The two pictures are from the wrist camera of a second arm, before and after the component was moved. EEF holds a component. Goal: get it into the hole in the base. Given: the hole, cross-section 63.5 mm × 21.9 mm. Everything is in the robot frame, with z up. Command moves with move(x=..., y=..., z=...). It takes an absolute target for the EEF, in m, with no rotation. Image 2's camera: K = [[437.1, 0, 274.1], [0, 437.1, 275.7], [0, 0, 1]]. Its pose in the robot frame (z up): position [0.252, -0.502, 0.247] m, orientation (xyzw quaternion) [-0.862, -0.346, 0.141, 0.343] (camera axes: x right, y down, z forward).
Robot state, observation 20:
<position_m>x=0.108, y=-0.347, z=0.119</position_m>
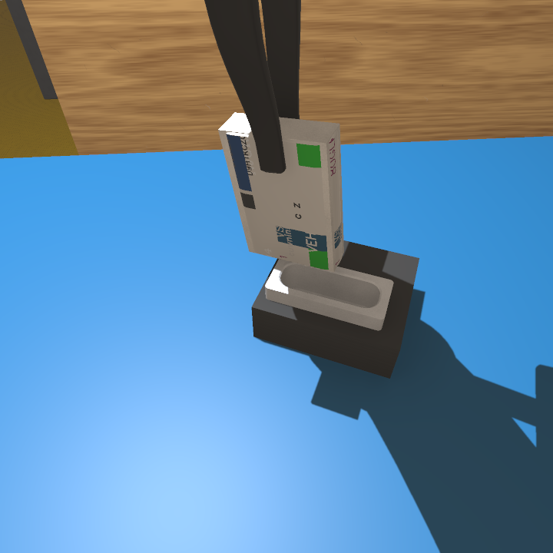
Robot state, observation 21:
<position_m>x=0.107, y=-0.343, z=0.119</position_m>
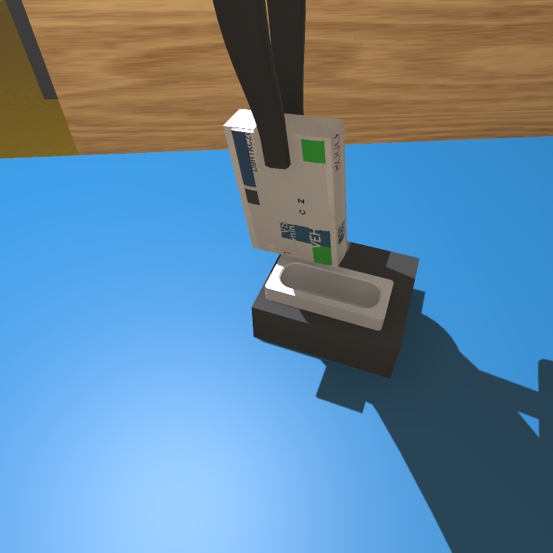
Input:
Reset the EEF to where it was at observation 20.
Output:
move(x=0.108, y=-0.347, z=0.119)
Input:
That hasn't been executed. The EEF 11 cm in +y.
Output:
move(x=0.107, y=-0.233, z=0.119)
